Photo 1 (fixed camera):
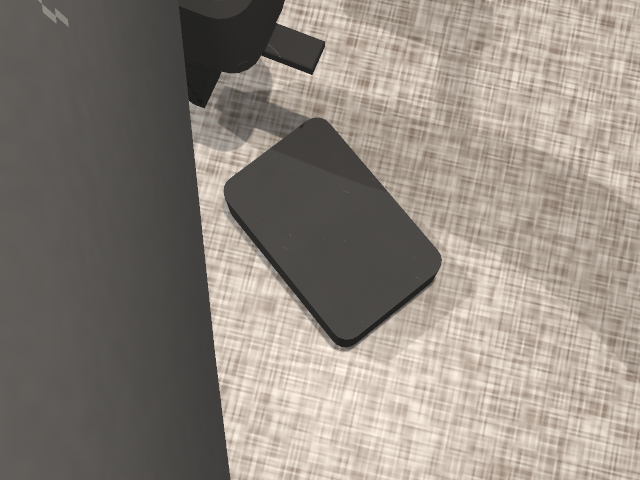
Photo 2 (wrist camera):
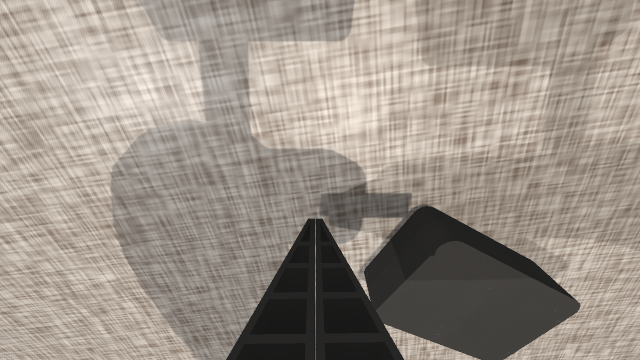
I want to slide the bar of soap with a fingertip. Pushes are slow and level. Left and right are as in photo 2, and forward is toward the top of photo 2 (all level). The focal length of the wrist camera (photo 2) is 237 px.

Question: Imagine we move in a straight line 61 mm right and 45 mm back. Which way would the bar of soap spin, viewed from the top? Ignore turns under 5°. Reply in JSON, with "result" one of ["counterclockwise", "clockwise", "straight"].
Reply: {"result": "counterclockwise"}
